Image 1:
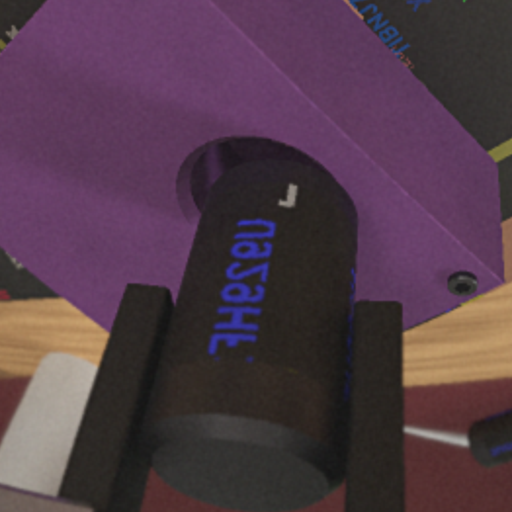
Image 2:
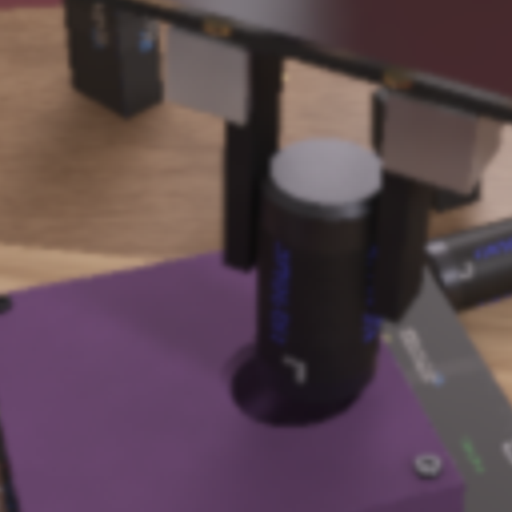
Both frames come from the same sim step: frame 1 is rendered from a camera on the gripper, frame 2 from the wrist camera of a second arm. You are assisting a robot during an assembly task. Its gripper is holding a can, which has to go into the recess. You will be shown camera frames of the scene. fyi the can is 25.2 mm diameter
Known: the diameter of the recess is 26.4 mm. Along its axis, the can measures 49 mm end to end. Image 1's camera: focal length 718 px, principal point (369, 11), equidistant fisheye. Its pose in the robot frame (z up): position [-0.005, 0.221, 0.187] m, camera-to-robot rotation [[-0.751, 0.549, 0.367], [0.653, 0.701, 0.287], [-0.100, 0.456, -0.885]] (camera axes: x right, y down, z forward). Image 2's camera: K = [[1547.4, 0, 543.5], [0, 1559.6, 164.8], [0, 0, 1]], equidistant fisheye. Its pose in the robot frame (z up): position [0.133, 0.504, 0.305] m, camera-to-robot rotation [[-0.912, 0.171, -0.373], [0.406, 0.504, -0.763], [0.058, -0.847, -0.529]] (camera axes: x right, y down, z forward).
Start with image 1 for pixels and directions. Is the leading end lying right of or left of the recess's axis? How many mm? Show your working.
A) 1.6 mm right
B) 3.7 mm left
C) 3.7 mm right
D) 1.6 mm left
Leading end at (282, 210), recess at (260, 206)
Gap along the axis ≈ 2.6 mm
Pushed straight in, it lands at (285, 200)
Its miss has a component of 22.0 px right
Scale that way ≈ 5.92 px/mm
Offset = 22.0 / 5.92 = 3.7 mm
=> C

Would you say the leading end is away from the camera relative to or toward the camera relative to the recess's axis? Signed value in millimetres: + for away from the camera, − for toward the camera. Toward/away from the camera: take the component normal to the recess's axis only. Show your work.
Image 1: leading end at (282, 210), recess at (260, 206)
Image 2: leading end at (315, 368), recess at (292, 378)
Let g be the gap along the axis, d the offset away from image 1's camera, and s the offset to the right in image 1
s ≈ 3.7 mm
In image 1 it looks -0.4 mm out along the axis: 0.71 g + 0.71 d - 0.01 s = -0.4
In image 2 it looks 1.8 mm out along the axis: 0.77 g - 0.47 d - 0.44 s = 1.8
Solving: g = 2.6 mm, d = -3.1 mm
=> -3.1

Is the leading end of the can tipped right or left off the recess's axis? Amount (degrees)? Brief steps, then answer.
Leading end at (282, 210)
30 mm back along its center line: (258, 358)
If it were straight, that would be at (240, 356)
The difference has a component of 17.0 px right
At about 7.43 px/mm, that's 17.0 / 7.43 = 2.3 mm
Its back end leans asin(2.3 / 30) = 4° that way, so its leading end points left
=> left, 4 degrees
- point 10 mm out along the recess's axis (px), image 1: (247, 247)
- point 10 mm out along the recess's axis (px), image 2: (290, 340)
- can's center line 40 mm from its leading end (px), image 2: (325, 208)
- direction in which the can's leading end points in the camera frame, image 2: [-0.13, 0.83, 0.55]
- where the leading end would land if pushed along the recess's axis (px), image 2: (316, 378)
